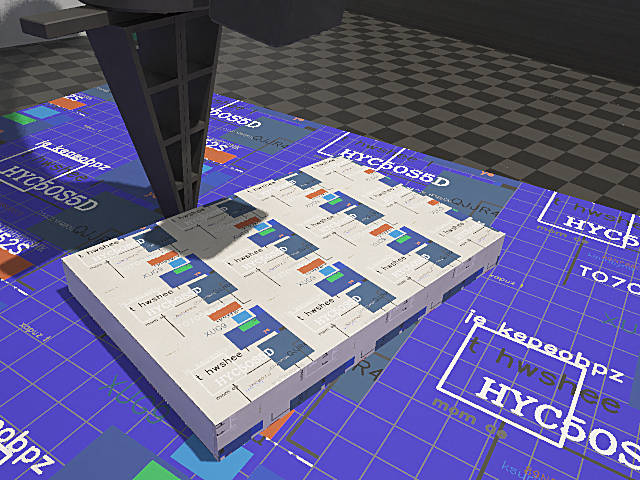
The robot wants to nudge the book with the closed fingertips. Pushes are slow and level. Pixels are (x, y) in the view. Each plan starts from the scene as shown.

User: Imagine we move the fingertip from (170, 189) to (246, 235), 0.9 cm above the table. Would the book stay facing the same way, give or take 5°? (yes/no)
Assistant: yes

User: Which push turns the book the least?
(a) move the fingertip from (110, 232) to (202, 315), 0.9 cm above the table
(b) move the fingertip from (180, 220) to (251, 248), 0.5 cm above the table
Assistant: (b)

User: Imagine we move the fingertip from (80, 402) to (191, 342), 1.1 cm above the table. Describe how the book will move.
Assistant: It slides along with almost no turn.
